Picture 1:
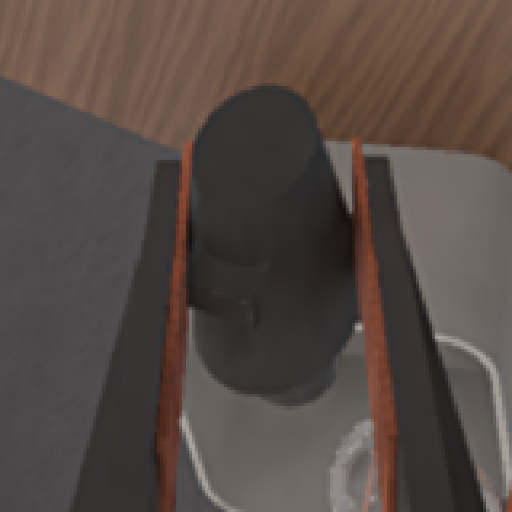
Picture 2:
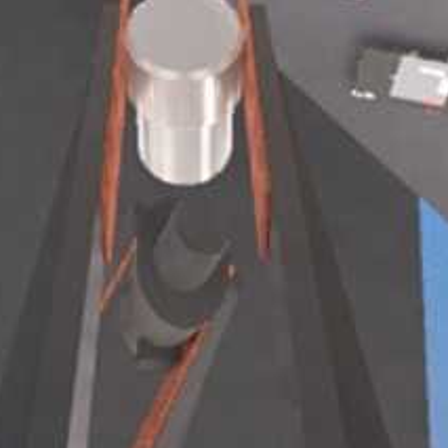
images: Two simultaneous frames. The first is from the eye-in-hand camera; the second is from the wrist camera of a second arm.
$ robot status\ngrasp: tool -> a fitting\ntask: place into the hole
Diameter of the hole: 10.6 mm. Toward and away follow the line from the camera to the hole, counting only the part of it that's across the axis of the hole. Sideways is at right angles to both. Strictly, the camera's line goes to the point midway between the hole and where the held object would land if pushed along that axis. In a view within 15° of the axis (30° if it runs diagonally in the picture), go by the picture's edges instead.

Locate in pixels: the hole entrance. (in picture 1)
(387, 473)
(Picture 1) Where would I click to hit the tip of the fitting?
(292, 362)
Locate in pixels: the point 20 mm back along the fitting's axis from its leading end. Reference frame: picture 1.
(271, 244)
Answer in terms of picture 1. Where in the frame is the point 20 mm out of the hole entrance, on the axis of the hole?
(315, 383)
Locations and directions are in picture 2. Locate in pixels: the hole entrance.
(185, 144)
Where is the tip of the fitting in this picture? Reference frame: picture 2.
(202, 224)
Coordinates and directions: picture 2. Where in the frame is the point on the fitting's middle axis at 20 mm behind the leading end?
(170, 279)
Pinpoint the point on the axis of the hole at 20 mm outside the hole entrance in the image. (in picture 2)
(185, 228)
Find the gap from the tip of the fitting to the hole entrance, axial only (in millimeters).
20.9
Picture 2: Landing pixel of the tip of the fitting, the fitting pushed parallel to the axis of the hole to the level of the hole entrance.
(203, 136)
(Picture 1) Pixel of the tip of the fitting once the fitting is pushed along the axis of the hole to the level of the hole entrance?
(367, 456)
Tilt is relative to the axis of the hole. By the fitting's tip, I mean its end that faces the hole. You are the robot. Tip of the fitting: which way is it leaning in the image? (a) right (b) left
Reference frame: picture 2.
a
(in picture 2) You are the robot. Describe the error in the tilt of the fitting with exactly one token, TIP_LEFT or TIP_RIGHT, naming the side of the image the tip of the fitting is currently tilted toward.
TIP_RIGHT
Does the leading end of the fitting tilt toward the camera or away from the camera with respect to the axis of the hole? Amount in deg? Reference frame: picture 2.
8 degrees toward
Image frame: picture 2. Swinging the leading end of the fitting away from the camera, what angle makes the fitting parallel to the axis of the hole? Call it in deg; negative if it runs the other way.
8
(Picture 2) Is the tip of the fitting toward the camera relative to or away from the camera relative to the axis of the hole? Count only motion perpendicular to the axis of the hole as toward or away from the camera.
Away
